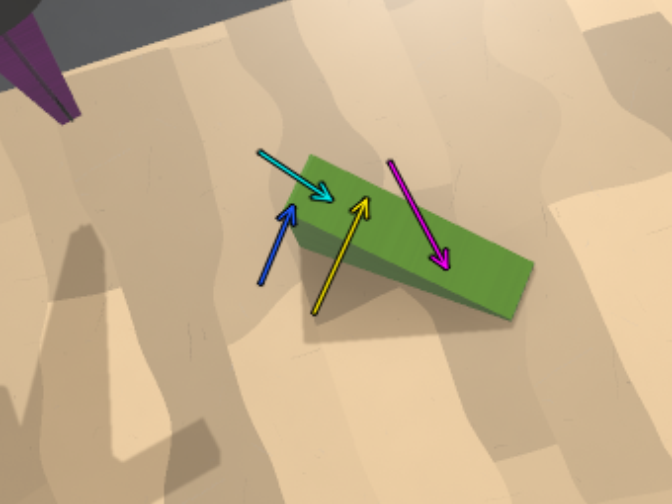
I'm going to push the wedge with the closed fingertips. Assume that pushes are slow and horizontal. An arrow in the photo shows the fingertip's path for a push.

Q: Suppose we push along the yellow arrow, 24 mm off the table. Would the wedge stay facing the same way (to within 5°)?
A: No.
